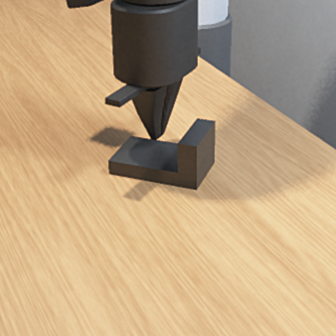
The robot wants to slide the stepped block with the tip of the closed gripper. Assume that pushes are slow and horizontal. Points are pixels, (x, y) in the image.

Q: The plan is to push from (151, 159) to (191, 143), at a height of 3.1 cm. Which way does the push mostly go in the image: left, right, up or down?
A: right

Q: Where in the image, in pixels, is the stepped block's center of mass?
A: (172, 157)

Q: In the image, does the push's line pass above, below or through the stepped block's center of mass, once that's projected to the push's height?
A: Below it

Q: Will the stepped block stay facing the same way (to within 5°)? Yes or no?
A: No
